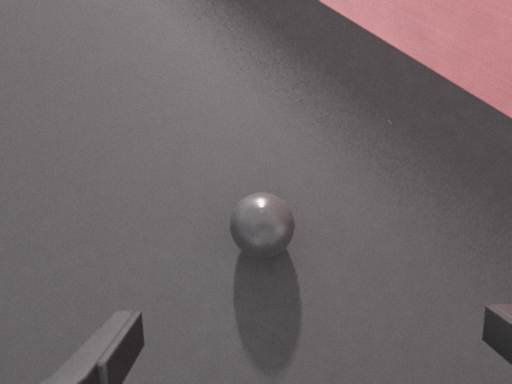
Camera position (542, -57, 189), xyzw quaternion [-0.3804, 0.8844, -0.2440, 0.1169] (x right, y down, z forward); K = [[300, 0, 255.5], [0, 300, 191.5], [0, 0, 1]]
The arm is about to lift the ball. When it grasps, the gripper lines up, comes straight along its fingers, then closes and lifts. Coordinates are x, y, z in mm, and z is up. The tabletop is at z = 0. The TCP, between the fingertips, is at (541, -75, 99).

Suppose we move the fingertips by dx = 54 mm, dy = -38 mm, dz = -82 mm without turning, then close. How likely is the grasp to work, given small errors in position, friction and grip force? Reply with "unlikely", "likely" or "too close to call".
likely
